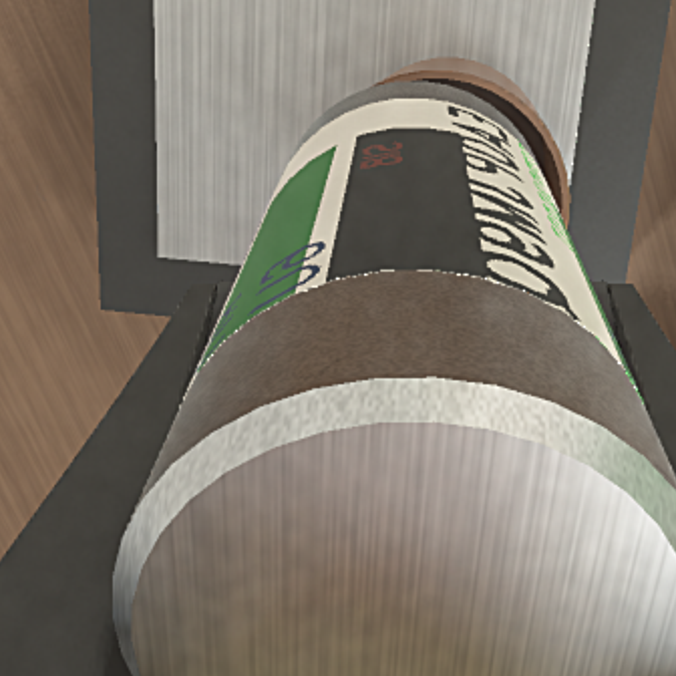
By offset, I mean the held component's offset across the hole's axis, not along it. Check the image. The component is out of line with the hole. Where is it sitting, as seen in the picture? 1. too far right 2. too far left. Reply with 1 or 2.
2
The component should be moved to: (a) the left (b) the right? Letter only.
b
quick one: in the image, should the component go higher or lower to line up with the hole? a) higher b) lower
b
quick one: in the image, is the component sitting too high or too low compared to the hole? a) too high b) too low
a
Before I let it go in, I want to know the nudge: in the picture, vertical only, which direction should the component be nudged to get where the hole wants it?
Down
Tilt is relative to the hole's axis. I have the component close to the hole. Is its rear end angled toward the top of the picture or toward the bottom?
Bottom
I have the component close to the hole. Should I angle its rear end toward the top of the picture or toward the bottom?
Top
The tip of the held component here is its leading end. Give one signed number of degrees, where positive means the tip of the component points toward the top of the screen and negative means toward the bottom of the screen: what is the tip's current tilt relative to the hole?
8
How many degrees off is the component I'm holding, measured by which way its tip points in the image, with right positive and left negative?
-4°
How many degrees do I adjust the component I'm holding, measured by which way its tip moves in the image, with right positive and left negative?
4°
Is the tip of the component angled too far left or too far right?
Too far left
